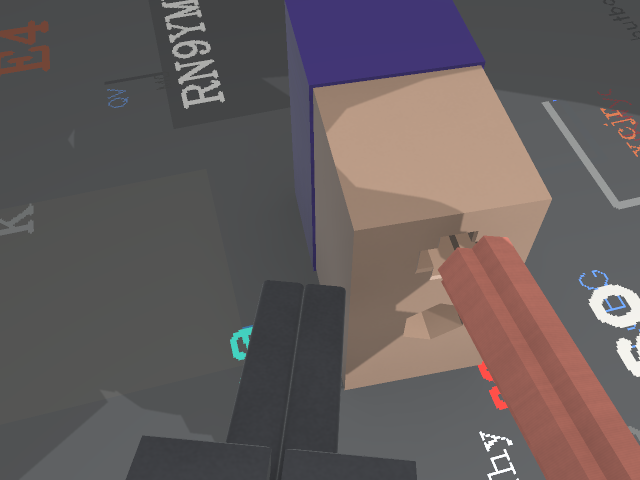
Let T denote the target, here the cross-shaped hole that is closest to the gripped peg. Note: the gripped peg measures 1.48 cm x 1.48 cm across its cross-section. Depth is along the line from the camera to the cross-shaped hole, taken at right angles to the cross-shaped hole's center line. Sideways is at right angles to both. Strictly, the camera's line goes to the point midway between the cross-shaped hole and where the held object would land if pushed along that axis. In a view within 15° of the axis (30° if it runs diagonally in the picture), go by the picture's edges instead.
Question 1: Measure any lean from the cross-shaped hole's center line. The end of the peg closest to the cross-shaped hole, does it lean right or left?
It leans left.

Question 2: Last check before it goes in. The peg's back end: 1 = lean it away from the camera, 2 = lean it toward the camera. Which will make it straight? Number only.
2

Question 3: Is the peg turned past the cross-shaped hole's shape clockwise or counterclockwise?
clockwise

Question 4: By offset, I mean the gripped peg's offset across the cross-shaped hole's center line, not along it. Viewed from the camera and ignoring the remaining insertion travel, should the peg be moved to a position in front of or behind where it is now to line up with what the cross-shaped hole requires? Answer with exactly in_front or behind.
behind

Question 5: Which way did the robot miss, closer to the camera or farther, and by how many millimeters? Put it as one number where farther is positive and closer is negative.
-8.3 mm

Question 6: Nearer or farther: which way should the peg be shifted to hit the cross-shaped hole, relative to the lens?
Farther

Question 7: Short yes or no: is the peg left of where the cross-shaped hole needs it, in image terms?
No

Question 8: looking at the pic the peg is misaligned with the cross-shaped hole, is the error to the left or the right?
to the right

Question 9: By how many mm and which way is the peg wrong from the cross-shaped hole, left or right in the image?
3.8 mm right
